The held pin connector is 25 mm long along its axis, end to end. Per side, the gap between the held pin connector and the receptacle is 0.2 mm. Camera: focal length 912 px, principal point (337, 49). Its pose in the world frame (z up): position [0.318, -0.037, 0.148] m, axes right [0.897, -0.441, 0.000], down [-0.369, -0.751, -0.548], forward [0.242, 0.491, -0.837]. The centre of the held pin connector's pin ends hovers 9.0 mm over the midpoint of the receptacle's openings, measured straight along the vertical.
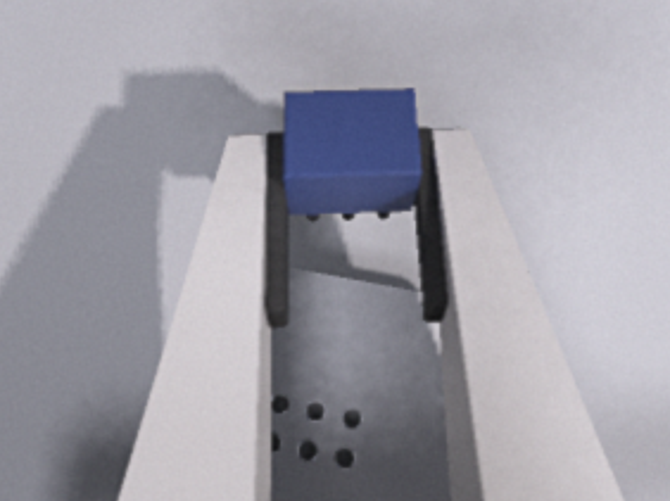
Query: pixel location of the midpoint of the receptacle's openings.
(311, 430)

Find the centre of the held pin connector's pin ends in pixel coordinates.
(347, 197)

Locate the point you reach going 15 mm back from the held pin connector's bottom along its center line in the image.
(349, 161)

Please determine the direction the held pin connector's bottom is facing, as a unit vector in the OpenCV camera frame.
[-0.01, 0.46, 0.89]

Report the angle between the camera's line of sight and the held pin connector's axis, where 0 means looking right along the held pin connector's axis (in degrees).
18

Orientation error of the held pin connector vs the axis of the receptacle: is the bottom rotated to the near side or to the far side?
far side

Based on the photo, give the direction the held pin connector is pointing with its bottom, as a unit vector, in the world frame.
[0.04, 0.10, -0.99]

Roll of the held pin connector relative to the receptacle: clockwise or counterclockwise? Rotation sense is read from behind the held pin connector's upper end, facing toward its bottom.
counterclockwise

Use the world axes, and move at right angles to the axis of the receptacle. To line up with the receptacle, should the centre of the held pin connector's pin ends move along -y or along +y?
-y

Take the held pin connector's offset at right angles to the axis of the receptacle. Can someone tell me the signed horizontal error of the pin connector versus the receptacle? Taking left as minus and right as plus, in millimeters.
+5.7 mm

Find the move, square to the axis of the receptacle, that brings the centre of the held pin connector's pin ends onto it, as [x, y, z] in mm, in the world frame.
[-17.8, -24.9, 0.0]

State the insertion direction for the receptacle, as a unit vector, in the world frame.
[0.00, 0.00, -1.00]

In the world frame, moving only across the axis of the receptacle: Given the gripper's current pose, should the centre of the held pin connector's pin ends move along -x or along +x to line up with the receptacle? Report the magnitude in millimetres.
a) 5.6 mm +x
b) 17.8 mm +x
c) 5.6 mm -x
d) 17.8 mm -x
d

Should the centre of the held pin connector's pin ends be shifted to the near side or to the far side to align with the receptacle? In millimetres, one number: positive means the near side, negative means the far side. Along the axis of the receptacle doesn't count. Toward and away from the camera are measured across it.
30.1

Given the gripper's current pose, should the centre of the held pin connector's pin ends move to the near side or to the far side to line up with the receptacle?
near side

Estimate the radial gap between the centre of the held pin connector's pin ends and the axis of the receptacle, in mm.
30.6
